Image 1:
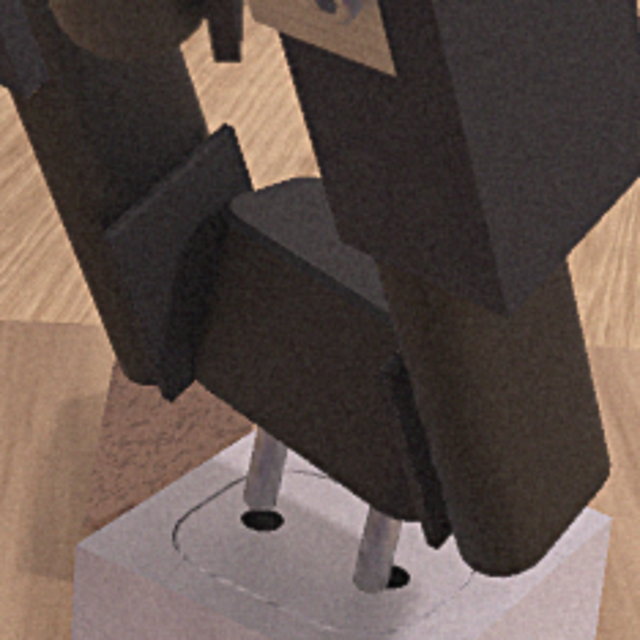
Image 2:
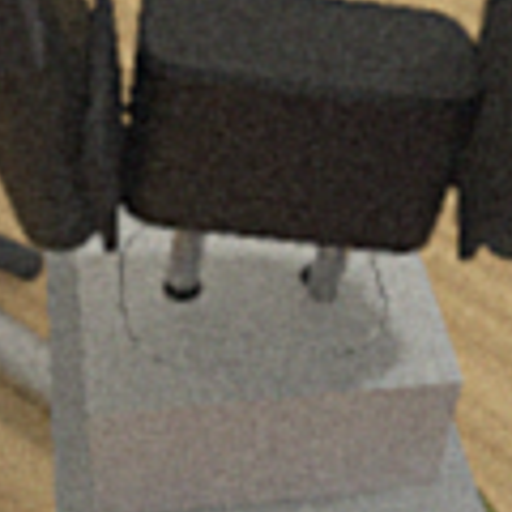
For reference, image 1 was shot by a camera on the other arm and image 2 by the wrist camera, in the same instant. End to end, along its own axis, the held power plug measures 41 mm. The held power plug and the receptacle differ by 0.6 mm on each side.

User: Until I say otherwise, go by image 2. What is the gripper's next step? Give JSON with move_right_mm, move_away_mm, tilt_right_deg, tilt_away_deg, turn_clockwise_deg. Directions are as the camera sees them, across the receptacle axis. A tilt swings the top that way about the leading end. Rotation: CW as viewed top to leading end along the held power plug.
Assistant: {"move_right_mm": -0.1, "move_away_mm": 2.2, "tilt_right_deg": -7, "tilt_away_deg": -2, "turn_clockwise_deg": -8}

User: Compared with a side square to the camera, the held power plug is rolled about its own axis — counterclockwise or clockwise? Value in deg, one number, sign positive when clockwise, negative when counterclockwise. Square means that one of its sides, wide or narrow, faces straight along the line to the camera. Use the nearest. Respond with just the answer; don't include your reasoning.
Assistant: -11

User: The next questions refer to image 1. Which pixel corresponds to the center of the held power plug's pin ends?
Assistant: (312, 543)

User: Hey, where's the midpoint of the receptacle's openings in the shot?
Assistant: (324, 547)

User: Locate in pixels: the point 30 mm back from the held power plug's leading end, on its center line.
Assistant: (360, 336)

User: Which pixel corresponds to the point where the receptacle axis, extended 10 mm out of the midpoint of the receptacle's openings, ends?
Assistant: (330, 476)

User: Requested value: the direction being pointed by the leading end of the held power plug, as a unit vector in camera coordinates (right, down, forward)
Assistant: [-0.20, 0.91, 0.37]

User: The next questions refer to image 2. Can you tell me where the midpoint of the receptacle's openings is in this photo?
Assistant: (250, 282)

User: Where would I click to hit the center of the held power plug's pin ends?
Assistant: (251, 286)

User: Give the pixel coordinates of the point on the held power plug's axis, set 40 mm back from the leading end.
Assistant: (311, 42)

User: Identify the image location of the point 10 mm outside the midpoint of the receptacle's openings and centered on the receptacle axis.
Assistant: (254, 230)

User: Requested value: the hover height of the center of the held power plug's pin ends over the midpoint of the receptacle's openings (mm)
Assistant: 2 mm

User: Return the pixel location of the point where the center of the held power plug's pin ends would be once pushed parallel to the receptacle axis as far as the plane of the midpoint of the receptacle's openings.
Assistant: (250, 294)

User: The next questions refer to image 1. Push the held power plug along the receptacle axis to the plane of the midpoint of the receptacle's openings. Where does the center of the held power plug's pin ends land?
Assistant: (311, 554)
